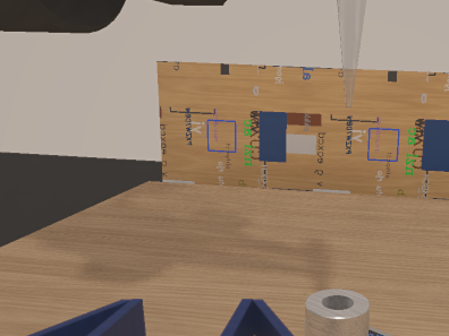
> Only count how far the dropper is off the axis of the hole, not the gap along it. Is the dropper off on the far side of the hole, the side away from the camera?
No
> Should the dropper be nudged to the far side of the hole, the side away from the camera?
Yes
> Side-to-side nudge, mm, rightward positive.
-1.4 mm
